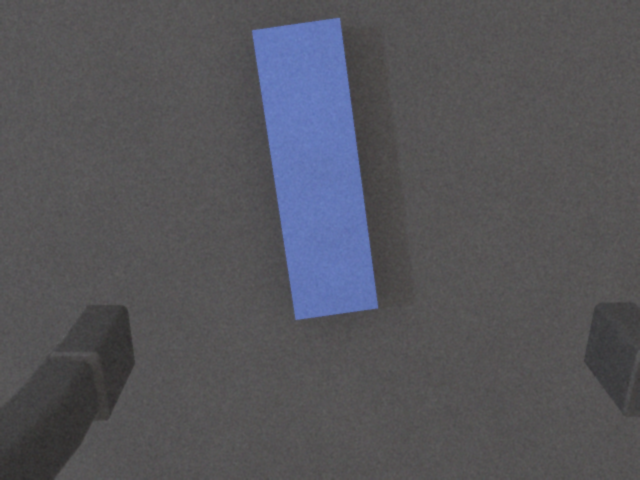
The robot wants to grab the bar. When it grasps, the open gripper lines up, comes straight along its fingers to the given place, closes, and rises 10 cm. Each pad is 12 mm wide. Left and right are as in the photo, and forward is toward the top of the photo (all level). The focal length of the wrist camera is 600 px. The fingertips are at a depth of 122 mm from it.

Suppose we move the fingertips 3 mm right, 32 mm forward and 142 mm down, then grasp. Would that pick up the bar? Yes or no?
Yes

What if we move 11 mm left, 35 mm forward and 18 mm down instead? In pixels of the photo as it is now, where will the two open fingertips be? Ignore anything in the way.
(99, 160) and (512, 159)

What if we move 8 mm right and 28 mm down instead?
(197, 303) and (569, 302)

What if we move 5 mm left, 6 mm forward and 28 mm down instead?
(143, 278) and (516, 276)

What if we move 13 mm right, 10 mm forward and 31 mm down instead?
(217, 260) and (584, 259)

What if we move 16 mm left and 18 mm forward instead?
(47, 247) and (514, 245)

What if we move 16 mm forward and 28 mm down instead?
(163, 238) and (540, 237)

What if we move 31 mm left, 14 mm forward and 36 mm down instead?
(50, 244) and (410, 243)
